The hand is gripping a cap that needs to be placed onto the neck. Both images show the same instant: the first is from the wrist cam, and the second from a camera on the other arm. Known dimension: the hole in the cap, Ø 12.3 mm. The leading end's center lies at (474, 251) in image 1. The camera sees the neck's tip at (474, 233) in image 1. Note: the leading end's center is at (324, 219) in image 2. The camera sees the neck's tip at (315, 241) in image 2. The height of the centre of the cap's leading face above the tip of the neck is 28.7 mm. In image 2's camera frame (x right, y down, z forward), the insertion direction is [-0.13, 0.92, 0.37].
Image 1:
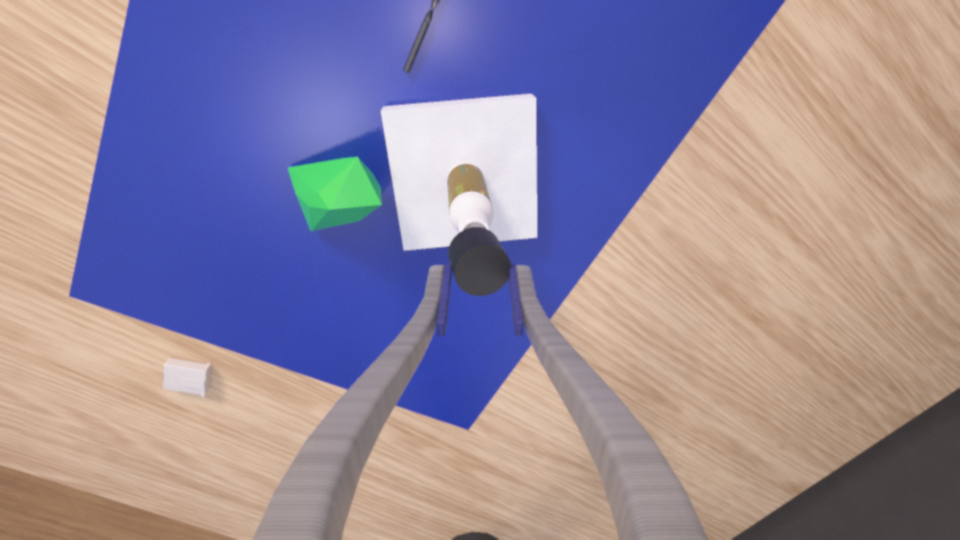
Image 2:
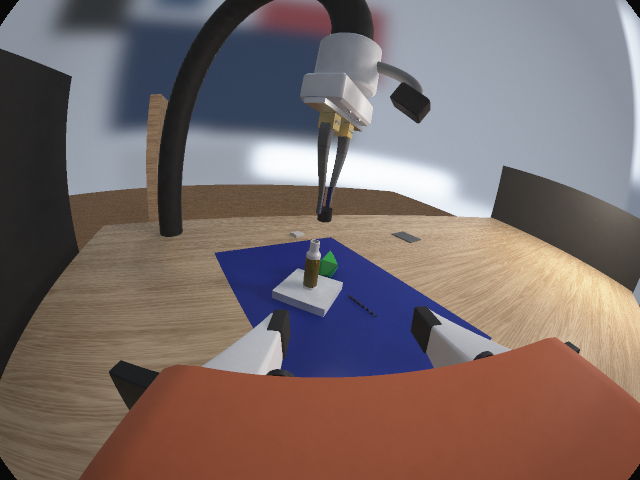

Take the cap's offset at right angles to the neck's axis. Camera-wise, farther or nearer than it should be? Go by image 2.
Nearer
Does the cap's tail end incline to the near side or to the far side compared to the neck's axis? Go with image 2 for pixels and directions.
Near side
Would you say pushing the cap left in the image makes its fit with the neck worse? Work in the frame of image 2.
No
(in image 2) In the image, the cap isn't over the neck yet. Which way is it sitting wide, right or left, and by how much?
Right, 7 mm
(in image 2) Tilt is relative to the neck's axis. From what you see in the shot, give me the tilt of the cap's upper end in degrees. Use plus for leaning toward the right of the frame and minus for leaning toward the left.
-3°
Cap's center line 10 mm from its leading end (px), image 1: (480, 265)
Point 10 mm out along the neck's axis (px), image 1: (476, 244)
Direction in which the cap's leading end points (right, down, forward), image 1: [-0.21, -0.47, 0.86]
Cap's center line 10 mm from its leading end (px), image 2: (325, 211)
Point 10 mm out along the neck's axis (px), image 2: (316, 233)
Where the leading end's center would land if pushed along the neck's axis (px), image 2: (321, 242)
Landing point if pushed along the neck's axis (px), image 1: (468, 216)
